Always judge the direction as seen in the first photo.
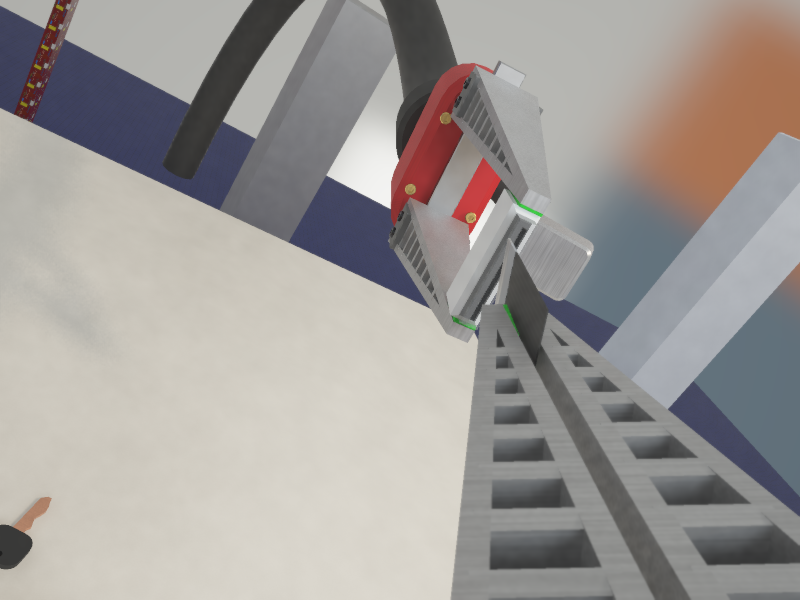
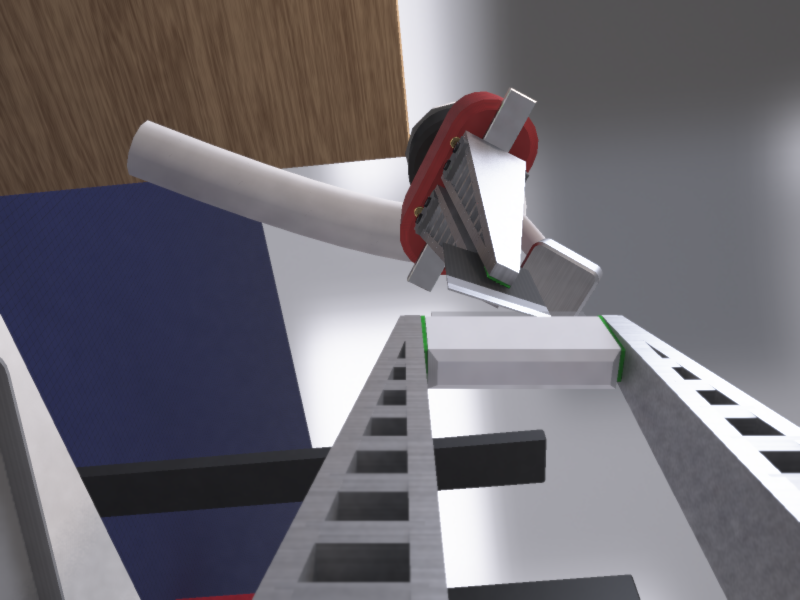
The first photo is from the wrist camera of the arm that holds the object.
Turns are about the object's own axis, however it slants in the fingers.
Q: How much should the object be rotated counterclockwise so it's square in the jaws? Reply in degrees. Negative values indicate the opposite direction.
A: 9
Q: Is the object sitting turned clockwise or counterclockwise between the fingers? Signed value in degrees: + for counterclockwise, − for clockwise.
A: -9
